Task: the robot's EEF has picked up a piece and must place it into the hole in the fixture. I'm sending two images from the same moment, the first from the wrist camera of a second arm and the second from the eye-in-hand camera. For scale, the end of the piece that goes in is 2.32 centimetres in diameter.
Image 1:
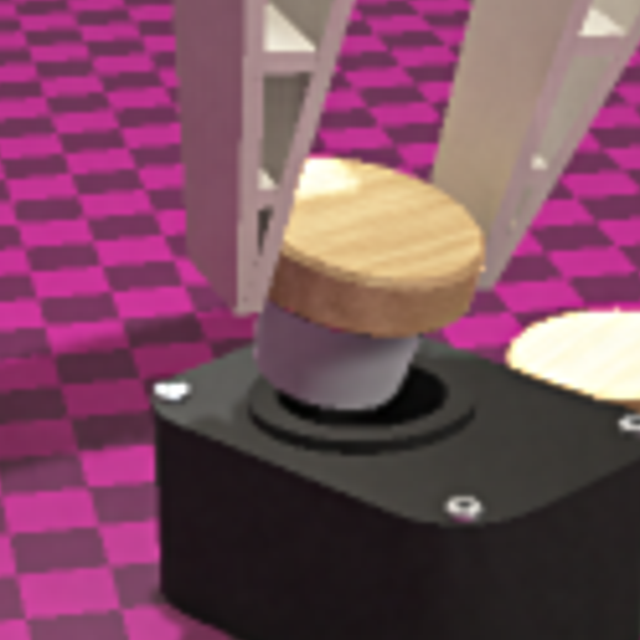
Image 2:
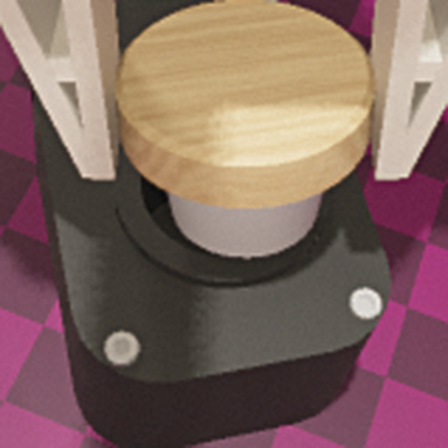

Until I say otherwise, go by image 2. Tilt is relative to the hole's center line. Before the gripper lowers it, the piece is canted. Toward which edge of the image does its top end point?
Left
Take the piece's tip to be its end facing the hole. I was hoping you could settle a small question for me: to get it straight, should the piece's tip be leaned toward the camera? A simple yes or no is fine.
No
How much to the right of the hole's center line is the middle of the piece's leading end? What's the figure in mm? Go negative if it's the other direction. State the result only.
3.7
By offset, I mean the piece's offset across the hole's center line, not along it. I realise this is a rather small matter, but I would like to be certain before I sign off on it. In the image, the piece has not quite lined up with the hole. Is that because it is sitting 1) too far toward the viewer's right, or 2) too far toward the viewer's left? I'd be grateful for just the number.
1
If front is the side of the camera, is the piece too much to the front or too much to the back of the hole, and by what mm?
Too much to the front, 3.9 mm.
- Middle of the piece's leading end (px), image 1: (326, 367)
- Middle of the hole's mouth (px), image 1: (361, 392)
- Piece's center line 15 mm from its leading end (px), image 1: (352, 272)
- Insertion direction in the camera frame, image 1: [0.05, 0.84, 0.54]
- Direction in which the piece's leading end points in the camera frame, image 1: [-0.17, 0.74, 0.65]
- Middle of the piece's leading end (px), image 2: (245, 202)
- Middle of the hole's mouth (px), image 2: (222, 183)
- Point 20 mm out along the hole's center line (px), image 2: (239, 102)
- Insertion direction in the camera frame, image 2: [-0.13, 0.54, 0.83]
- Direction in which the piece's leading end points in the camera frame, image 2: [0.00, 0.73, 0.69]
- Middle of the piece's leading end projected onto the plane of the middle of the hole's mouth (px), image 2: (242, 212)
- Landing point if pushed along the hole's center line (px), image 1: (326, 386)
